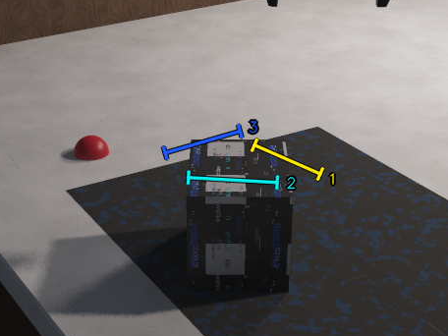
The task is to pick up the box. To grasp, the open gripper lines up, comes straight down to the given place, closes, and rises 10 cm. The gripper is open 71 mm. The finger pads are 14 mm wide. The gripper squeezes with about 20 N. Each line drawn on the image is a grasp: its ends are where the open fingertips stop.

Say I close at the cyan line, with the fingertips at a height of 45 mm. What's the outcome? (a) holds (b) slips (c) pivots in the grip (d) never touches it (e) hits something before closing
e
